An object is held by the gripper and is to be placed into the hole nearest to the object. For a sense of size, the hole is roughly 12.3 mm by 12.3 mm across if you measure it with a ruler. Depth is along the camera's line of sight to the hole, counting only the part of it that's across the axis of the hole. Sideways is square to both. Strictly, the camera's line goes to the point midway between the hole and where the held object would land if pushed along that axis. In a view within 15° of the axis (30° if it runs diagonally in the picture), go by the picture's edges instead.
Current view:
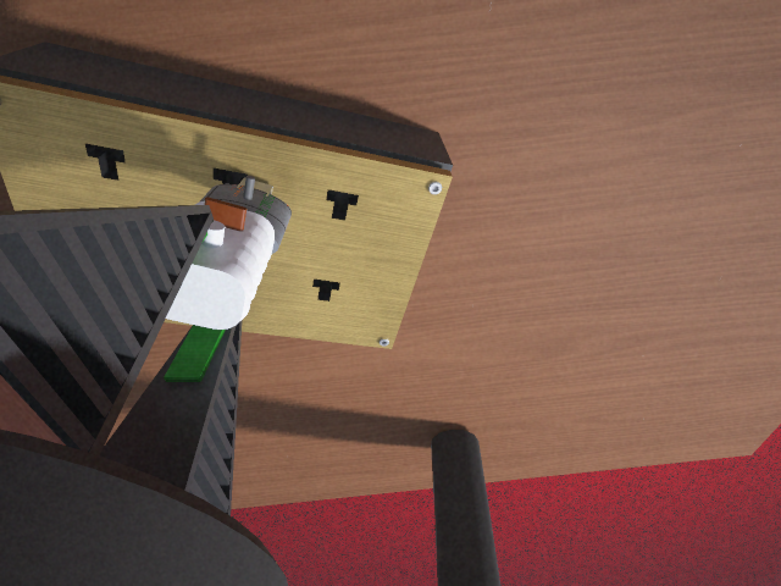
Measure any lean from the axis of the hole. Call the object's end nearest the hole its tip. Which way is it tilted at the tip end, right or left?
right
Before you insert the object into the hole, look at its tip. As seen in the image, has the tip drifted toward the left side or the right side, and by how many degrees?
The right side, 4 degrees
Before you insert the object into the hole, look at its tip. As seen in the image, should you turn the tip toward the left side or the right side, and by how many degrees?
The left side, 4 degrees
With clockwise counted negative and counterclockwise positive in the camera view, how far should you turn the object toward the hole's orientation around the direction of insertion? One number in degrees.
+5°
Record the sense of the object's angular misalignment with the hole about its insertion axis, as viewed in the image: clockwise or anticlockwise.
clockwise
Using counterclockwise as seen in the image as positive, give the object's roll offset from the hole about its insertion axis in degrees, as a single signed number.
-5
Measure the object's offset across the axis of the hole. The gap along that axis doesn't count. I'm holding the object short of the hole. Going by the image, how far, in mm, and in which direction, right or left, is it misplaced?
9.8 mm, right
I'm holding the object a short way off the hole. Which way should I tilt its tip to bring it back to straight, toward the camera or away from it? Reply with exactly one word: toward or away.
toward
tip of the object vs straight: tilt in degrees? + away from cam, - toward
+5°
